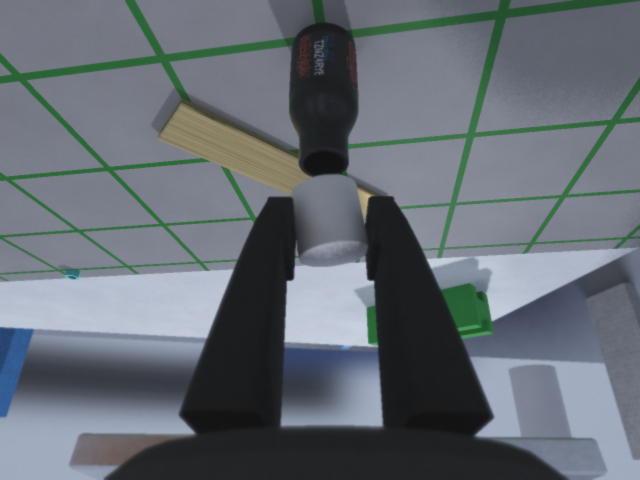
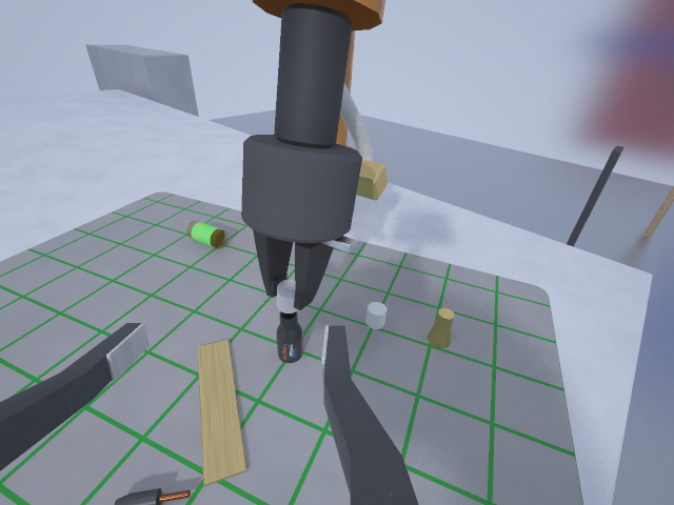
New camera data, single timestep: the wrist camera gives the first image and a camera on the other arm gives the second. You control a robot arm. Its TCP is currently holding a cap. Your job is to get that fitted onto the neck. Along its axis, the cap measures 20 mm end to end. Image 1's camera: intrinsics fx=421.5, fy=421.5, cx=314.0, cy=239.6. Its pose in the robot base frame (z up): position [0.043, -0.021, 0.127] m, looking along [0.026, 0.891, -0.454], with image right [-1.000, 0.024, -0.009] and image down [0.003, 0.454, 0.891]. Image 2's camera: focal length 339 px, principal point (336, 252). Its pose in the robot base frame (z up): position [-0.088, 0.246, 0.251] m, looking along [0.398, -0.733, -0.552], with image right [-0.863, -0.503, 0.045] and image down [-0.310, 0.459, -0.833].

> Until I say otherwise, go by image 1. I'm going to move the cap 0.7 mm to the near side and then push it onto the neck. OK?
Not yet. That move goes the wrong way. Tilt the cap's rear end 9° left and 5° to the near side, pivoting on its leading end. Shift the cap 0.7 mm to the far side. Then slide it straight on.
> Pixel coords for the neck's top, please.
(323, 164)
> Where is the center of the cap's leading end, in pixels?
(323, 191)
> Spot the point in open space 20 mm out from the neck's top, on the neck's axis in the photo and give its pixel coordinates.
(323, 222)
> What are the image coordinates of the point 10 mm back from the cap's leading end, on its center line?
(328, 222)
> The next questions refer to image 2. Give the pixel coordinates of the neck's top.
(288, 313)
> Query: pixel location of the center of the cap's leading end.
(288, 304)
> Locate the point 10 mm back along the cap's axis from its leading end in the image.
(288, 296)
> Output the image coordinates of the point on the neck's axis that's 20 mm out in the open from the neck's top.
(287, 295)
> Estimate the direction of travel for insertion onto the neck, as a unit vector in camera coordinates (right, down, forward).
[-0.04, 0.83, 0.55]
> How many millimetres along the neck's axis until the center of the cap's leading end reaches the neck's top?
10.1 mm
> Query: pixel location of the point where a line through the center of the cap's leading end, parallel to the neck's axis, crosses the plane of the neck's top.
(288, 313)
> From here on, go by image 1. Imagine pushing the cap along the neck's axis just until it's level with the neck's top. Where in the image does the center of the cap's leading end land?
(323, 163)
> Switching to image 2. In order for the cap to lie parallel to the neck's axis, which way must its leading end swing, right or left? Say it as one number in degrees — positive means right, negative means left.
3
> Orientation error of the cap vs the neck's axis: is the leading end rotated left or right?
Left
